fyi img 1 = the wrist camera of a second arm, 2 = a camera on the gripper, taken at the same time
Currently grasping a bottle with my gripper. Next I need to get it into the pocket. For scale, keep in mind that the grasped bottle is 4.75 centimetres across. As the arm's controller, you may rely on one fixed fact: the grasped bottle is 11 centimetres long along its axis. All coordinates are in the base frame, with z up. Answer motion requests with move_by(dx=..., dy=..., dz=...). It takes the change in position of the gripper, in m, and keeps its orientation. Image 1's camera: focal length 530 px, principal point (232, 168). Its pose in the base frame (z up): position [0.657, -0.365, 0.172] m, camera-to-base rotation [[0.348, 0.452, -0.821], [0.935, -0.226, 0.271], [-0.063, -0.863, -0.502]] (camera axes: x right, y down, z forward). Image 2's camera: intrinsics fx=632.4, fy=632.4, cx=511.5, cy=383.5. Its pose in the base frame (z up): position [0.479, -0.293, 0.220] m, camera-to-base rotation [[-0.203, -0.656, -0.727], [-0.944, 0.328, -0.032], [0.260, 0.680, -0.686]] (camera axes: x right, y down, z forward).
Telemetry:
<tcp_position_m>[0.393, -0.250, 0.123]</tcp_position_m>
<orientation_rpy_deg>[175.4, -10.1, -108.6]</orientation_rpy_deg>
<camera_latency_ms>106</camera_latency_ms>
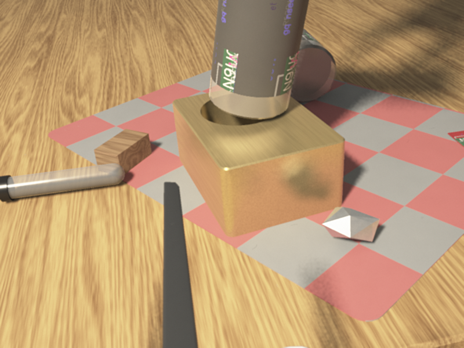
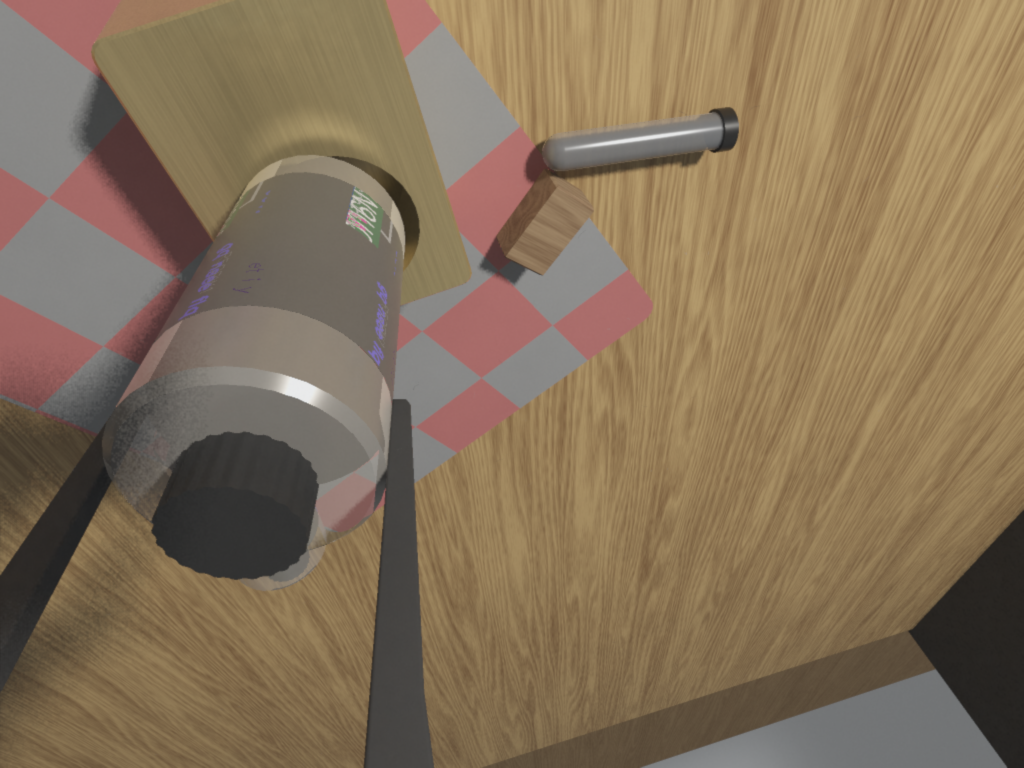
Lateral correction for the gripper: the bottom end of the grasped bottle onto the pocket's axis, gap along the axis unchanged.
move_by(dx=-0.005, dy=-0.004, dz=0.000)
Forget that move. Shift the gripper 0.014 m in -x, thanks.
move_by(dx=-0.014, dy=0.000, dz=0.000)
